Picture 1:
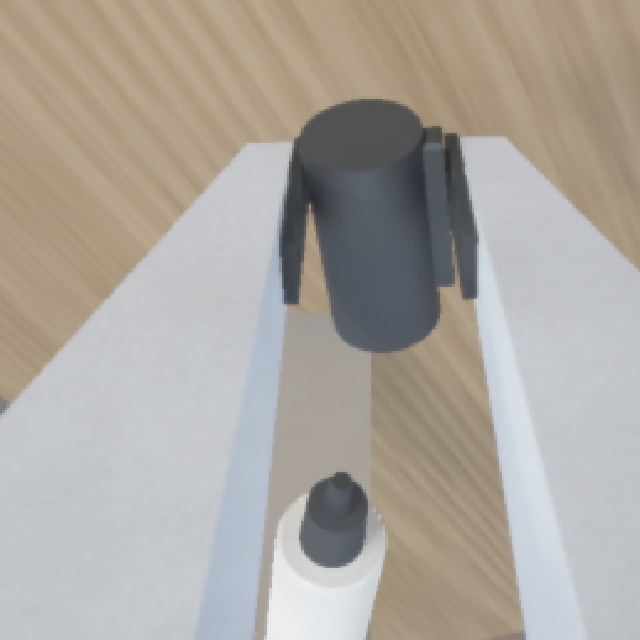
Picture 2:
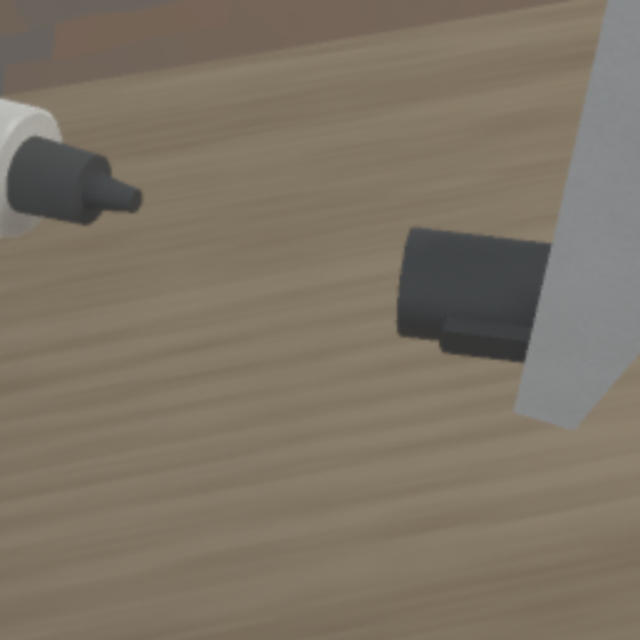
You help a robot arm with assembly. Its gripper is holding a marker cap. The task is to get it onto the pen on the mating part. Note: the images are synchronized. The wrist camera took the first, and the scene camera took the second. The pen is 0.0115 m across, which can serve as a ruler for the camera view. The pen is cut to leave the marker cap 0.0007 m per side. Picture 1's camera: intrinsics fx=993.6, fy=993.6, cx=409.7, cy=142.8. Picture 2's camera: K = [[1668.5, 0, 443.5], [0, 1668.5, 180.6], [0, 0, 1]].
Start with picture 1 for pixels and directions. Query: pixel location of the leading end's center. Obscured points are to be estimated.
(386, 313)
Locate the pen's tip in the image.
(341, 480)
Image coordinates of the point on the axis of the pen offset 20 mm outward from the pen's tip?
(354, 408)
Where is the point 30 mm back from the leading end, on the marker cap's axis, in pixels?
(361, 134)
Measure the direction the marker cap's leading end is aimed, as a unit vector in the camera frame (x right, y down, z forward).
[0.09, 0.81, 0.58]
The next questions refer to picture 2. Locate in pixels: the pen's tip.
(136, 201)
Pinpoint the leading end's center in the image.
(404, 281)
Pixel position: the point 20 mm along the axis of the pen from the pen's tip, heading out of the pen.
(263, 232)
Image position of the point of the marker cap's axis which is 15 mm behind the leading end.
(516, 295)
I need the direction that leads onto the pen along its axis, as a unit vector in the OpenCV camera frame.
[-0.93, -0.22, 0.29]
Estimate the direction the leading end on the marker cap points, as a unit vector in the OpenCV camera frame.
[-0.99, -0.12, 0.09]
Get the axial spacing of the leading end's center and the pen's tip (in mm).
42 mm
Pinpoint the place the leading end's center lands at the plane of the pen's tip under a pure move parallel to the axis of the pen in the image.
(129, 211)
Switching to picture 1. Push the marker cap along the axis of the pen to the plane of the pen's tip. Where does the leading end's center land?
(355, 481)
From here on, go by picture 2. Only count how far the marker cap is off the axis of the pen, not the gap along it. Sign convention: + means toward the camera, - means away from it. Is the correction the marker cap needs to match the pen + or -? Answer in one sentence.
The correction is -.
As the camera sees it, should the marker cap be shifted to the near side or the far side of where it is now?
the far side
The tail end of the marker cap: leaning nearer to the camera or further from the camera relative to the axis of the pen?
Further
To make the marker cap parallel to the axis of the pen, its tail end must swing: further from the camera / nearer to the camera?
Nearer
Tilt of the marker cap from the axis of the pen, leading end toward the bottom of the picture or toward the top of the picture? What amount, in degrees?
Down, 7°
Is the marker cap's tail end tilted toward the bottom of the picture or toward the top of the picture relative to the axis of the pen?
Up
